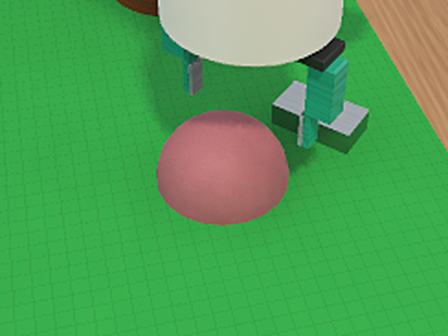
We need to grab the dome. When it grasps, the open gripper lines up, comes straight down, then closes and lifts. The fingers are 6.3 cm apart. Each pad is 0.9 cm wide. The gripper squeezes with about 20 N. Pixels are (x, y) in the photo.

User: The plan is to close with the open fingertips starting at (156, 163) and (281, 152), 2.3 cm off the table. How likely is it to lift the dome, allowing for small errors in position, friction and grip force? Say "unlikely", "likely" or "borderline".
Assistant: unlikely
